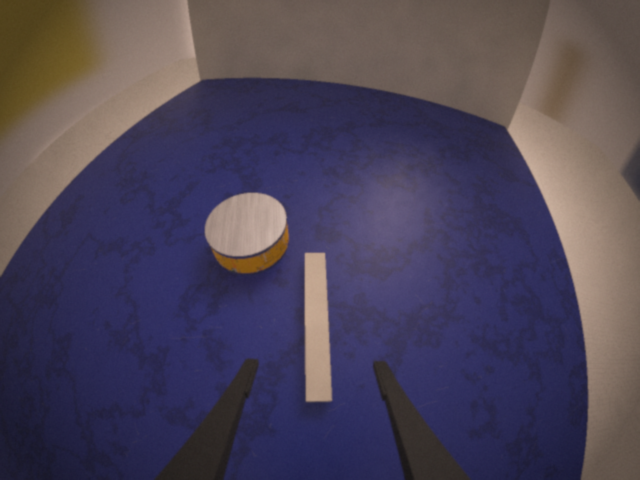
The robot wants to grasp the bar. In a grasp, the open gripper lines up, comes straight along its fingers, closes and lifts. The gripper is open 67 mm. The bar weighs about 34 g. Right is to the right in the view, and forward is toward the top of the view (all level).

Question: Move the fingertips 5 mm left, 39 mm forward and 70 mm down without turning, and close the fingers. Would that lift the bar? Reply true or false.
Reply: true

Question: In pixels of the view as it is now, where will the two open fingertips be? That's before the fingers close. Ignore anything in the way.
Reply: (271, 334) and (347, 336)
